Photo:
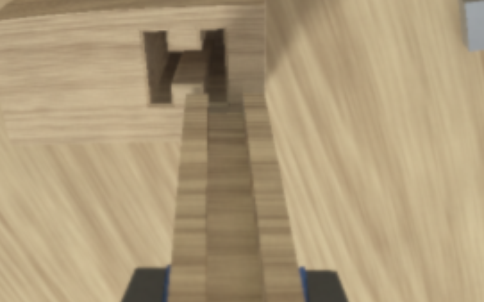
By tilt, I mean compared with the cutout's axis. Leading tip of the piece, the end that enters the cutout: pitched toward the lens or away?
Away

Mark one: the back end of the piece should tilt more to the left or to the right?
left

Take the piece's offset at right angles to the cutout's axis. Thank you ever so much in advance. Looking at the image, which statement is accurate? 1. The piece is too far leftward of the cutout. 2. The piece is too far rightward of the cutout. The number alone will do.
2

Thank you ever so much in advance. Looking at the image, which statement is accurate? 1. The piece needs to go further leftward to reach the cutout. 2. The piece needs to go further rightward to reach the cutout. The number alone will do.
1

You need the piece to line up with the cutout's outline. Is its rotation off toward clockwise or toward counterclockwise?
It's off toward clockwise.

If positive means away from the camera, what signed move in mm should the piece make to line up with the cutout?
-15.0 mm

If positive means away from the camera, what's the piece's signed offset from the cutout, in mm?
+15.0 mm
